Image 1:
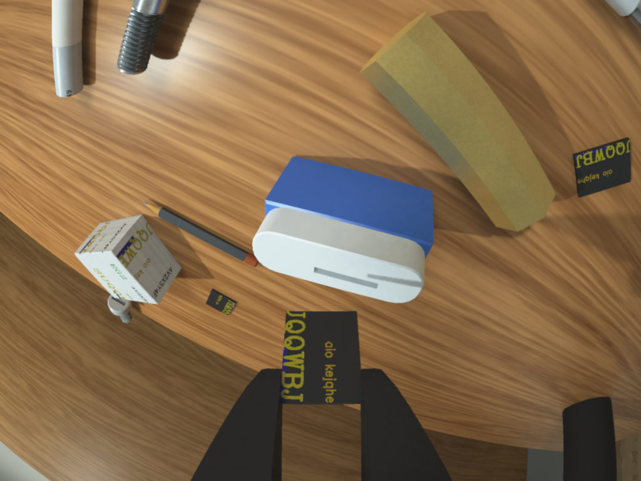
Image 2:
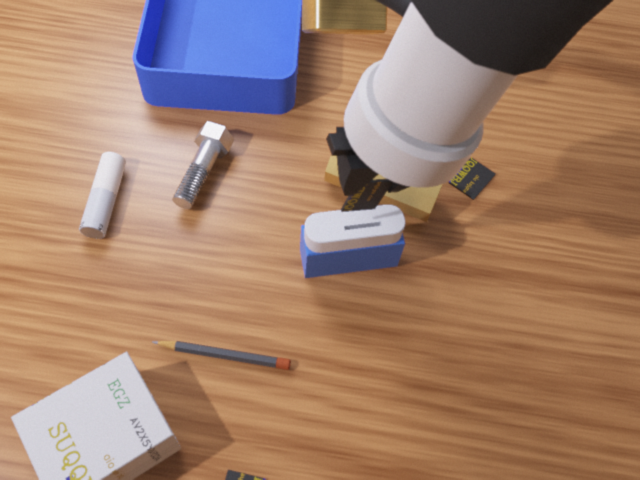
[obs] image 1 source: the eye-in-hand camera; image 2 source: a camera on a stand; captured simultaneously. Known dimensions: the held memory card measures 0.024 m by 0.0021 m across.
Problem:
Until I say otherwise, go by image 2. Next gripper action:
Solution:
Tilt the held memory card's back end 13 degrees left and 6 degrees towards the camera, pivoting on its leading end. Turn it 6 degrees clockwise, as seen from its back end. Shift the held memory card 5.4 mm right. Then slide it straight in.
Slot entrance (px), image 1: (345, 278)
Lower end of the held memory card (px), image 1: (321, 312)
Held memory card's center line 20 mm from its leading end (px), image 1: (321, 367)
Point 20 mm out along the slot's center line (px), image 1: (334, 322)
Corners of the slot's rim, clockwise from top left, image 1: (314, 266), (378, 283), (376, 288), (313, 272)
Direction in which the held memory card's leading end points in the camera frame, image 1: [0.00, -0.72, 0.70]
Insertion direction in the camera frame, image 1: [0.25, -0.69, 0.68]
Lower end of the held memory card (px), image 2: (357, 209)
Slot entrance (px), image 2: (362, 225)
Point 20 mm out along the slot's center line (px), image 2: (366, 210)
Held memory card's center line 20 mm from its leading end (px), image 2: (368, 191)
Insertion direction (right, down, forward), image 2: [-0.05, 0.48, 0.88]
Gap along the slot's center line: 18.7 mm
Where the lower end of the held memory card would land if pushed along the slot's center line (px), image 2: (354, 224)
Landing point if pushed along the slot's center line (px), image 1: (333, 271)
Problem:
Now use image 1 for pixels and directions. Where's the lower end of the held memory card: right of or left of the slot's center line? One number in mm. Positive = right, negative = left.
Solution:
-5.1
